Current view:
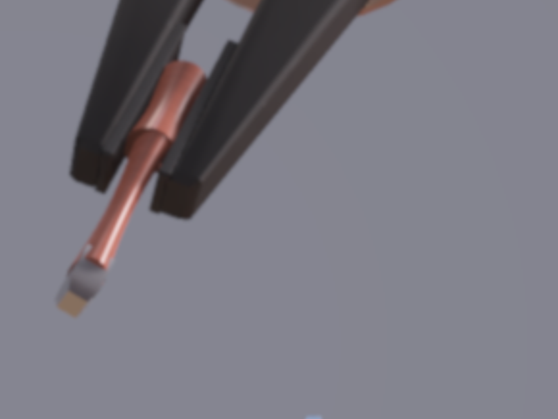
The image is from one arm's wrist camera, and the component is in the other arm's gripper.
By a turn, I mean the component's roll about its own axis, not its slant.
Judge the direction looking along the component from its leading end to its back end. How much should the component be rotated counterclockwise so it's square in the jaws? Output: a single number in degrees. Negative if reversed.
16

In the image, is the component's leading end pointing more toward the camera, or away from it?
Toward
